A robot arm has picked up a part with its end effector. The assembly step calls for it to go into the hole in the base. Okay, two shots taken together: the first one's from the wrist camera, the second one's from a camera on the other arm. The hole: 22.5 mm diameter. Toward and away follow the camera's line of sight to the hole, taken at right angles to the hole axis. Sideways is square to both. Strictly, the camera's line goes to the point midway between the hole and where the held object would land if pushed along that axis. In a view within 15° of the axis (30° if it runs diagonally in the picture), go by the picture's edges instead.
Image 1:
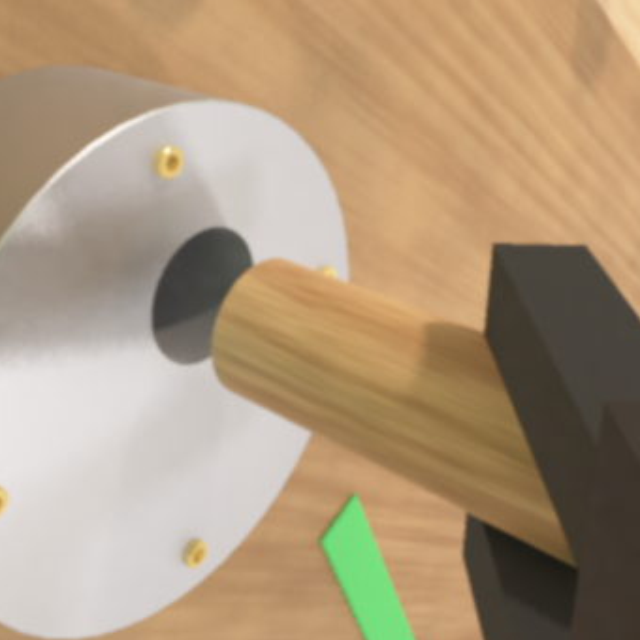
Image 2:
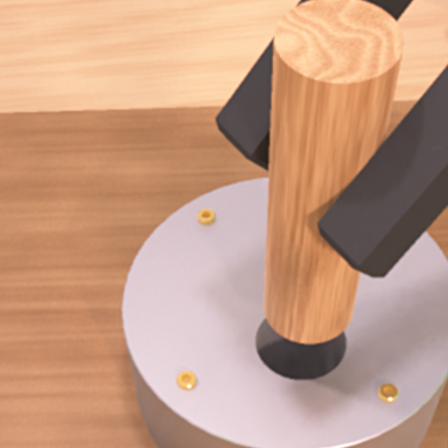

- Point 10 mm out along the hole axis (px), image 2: [303, 317]
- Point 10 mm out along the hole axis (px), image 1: [252, 316]
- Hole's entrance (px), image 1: [205, 296]
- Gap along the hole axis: 13.0 mm
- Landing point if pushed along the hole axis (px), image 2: [304, 339]
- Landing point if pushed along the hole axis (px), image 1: [199, 299]
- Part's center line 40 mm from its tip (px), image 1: [505, 432]
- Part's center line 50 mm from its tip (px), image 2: [327, 136]
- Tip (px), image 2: [308, 306]
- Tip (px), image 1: [261, 326]
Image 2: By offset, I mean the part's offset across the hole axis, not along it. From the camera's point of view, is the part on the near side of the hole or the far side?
The far side.
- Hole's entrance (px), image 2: [300, 341]
